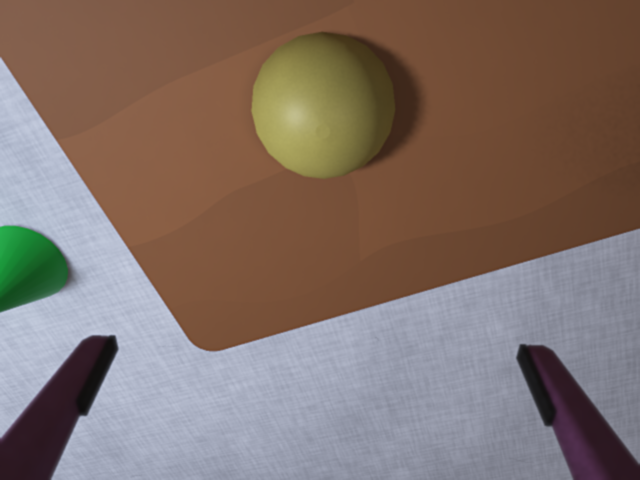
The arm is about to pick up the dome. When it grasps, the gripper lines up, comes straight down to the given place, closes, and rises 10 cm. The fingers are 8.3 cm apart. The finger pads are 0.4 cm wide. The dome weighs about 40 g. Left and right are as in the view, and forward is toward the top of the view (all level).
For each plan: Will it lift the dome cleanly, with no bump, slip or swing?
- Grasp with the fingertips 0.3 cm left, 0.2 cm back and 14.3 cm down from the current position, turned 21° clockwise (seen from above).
Yes
